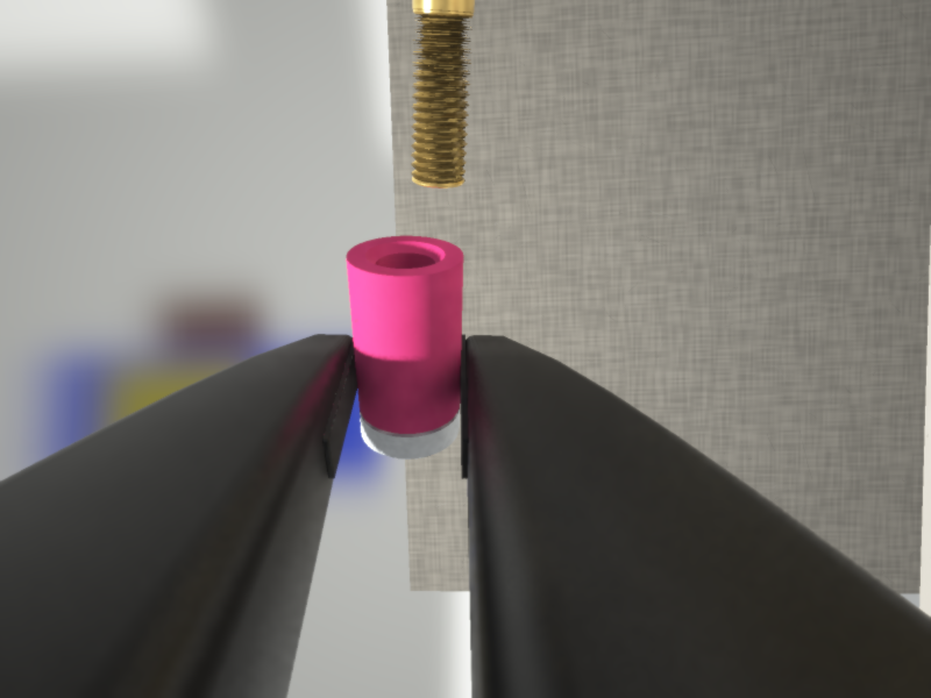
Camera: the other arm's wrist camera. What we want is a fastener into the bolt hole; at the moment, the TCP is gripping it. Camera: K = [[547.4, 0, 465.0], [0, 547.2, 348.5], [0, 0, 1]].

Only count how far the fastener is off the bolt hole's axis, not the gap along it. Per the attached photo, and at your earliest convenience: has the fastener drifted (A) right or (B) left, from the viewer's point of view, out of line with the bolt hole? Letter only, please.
A

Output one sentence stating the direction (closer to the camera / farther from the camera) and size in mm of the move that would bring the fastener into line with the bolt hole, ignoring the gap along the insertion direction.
Move it 4.0 mm closer to the camera.

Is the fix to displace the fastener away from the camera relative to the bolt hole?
No

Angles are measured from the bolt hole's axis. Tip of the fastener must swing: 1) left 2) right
2

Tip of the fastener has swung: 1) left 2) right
1

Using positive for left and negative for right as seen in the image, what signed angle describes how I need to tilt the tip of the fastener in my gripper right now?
-2°
